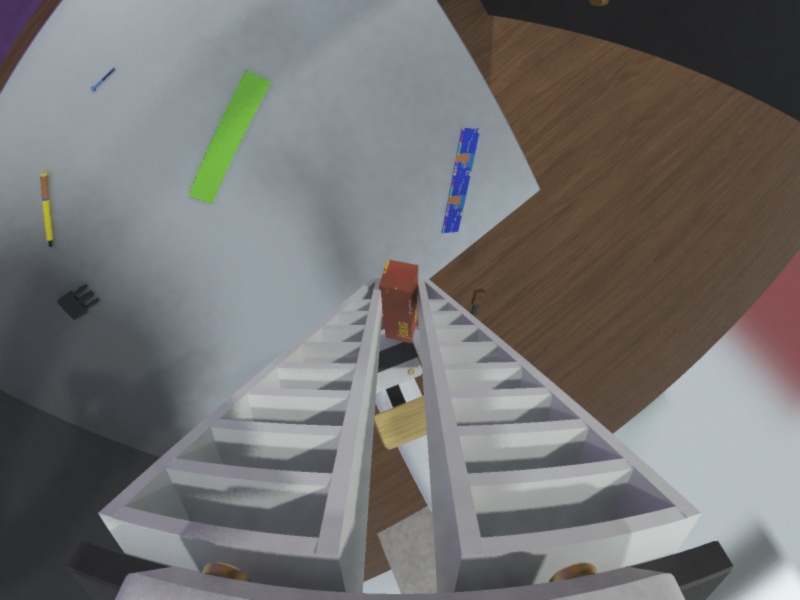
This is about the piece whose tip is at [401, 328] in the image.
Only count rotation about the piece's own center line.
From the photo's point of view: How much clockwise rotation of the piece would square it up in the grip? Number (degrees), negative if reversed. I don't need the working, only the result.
-14
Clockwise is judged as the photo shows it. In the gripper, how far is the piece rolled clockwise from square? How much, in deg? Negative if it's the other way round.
14
